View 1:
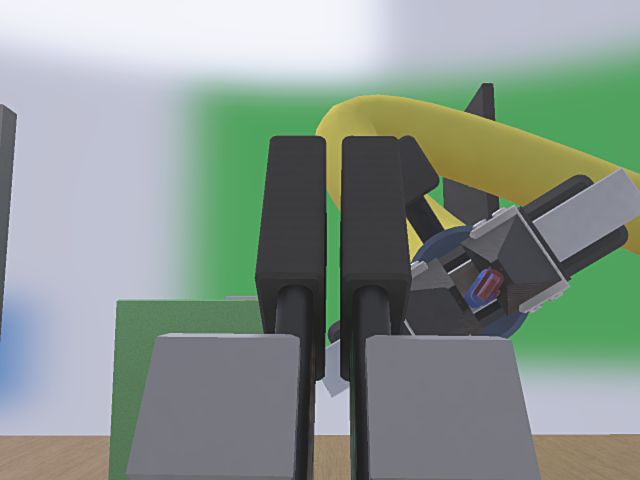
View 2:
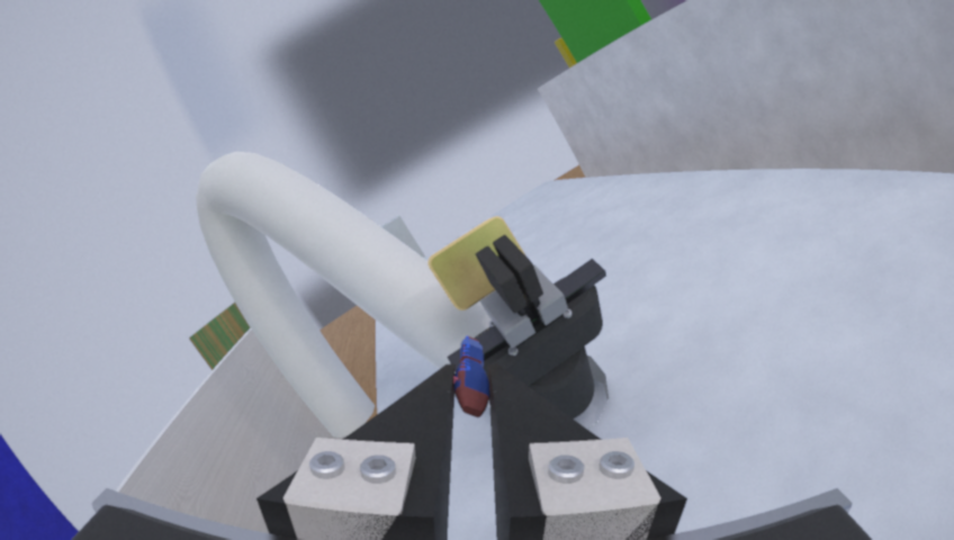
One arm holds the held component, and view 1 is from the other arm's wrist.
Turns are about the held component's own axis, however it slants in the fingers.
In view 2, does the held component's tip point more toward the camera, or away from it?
Away
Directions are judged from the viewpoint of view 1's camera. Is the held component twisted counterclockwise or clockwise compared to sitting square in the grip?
Counterclockwise
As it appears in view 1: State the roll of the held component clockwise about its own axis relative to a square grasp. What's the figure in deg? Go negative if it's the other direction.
-24
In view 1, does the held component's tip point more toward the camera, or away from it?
Toward
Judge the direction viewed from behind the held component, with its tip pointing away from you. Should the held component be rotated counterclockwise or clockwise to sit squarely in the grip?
Counterclockwise
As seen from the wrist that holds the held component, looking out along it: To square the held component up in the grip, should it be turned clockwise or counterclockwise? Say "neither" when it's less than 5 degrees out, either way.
Counterclockwise
